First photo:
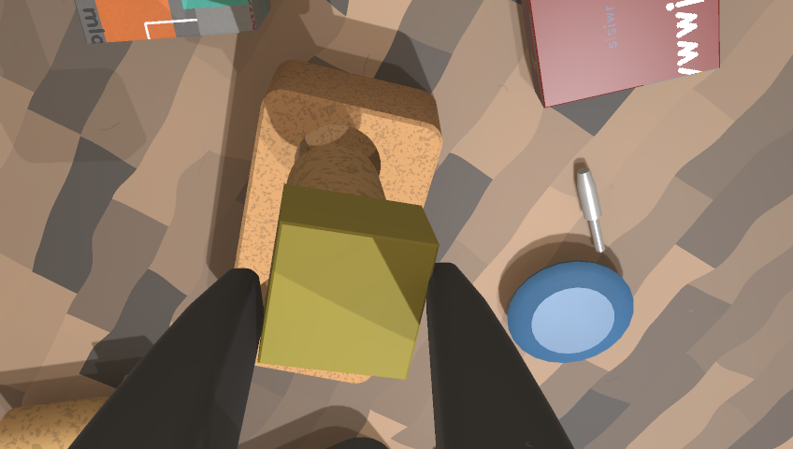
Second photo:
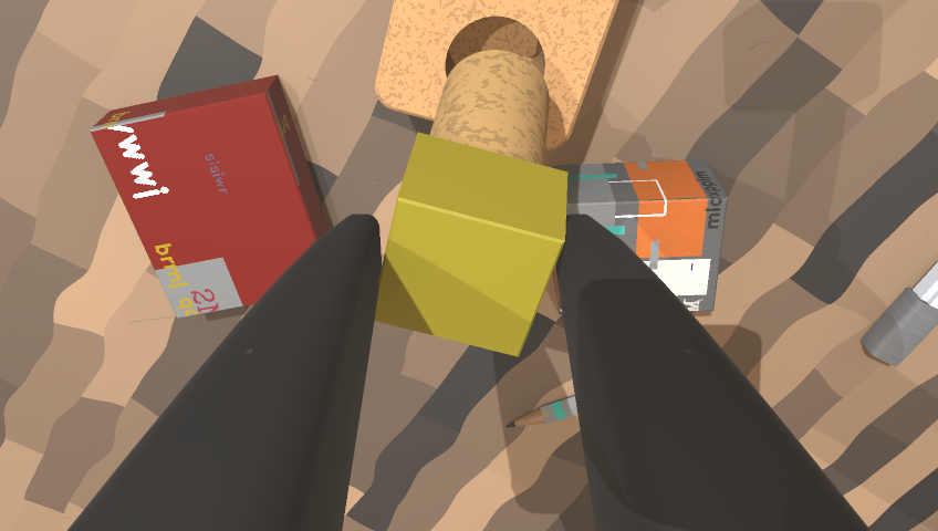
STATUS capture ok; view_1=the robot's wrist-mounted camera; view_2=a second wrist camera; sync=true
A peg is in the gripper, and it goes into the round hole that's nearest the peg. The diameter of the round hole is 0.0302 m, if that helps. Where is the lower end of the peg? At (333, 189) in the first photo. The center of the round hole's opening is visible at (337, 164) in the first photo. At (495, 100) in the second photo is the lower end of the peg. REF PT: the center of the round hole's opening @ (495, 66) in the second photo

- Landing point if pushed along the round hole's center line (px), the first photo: (338, 158)
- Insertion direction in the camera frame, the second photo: [0.00, -0.50, 0.87]

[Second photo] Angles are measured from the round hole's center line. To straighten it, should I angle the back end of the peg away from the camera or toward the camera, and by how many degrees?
Toward the camera, 8 degrees
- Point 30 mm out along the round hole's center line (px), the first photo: (331, 205)
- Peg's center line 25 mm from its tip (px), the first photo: (336, 216)
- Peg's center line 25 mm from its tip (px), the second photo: (487, 146)
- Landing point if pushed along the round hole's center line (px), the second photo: (493, 74)

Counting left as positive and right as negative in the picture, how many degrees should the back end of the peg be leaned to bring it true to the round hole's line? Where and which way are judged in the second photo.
-7°

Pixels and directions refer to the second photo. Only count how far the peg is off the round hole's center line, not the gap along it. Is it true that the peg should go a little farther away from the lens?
No

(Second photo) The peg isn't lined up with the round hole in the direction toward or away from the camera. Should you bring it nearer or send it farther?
Nearer

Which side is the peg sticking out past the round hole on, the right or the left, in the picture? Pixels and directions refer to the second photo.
left

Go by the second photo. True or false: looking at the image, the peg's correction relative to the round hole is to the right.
True

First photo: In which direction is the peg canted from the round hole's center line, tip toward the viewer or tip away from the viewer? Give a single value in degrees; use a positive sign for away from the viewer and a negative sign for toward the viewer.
10
